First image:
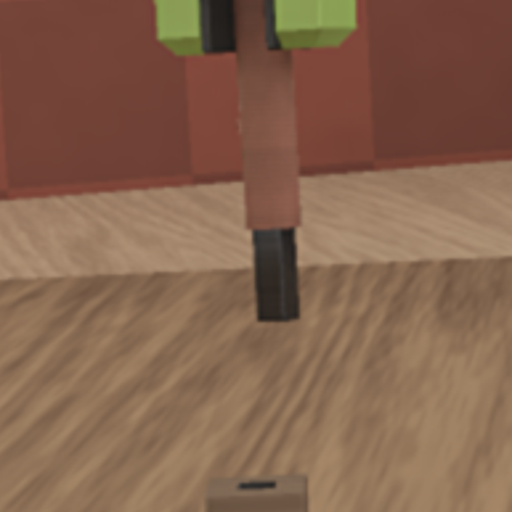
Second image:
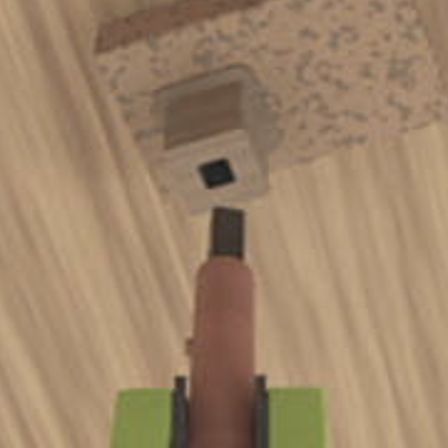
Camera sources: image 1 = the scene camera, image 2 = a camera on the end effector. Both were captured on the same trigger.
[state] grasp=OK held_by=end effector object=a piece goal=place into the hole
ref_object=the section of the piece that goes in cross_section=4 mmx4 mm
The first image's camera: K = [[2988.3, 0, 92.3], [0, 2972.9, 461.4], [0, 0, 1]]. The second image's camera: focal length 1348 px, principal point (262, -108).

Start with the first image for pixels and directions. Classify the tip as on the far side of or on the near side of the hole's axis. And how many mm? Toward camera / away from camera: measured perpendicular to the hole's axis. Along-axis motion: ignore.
far side, 5.8 mm
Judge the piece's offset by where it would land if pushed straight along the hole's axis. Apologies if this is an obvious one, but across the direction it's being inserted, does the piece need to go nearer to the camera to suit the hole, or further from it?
nearer
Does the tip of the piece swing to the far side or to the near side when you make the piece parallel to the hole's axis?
far side
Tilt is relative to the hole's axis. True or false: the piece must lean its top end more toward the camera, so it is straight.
True
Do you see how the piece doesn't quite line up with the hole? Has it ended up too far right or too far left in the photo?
It's ended up too far right.
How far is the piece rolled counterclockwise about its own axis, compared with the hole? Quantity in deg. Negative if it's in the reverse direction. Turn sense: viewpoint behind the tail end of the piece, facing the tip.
-29
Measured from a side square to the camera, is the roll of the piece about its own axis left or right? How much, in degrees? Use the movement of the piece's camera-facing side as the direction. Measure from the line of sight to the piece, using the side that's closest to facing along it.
Can't tell exactly from this view: probably between 56° left and 19° left. I'd look again from closer, or from another side.
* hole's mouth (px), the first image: (256, 485)
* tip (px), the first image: (278, 320)
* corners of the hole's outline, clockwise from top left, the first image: (238, 482), (276, 480), (275, 488), (237, 490)
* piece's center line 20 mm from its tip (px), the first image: (269, 150)
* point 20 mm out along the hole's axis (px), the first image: (246, 316)
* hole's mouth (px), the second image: (216, 173)
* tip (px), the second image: (226, 220)
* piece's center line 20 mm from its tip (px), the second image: (223, 331)
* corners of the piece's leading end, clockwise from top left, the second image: (212, 204), (245, 209), (240, 237), (207, 232)
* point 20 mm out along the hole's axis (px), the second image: (216, 273)
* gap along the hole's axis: 18.5 mm
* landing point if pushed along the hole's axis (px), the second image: (226, 132)
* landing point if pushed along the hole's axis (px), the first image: (287, 474)
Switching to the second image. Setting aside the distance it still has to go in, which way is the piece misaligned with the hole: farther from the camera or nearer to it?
Nearer
